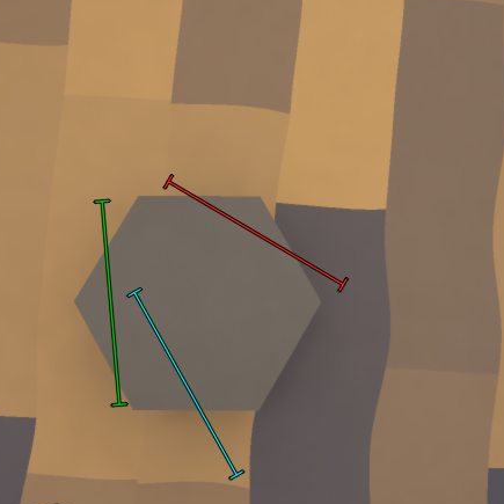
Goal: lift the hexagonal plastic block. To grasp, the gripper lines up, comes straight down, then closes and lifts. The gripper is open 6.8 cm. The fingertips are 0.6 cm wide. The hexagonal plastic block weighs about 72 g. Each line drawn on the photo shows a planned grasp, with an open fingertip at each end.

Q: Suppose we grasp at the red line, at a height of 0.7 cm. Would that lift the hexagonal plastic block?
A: No.
